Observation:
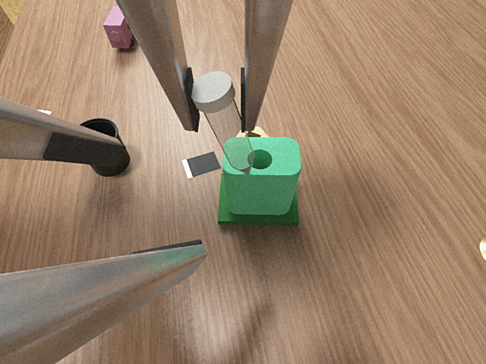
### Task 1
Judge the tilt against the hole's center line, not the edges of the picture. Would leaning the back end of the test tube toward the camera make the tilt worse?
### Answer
Yes

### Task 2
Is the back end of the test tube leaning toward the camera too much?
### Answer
Yes

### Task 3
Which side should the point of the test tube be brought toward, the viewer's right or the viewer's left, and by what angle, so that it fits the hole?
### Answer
The viewer's left, 14.1°

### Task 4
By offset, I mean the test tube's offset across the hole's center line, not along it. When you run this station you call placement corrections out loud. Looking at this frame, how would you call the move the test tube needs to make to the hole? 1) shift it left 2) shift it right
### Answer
2

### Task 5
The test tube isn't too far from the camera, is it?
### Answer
No, it isn't.

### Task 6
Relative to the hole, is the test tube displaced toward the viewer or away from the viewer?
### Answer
Toward the viewer
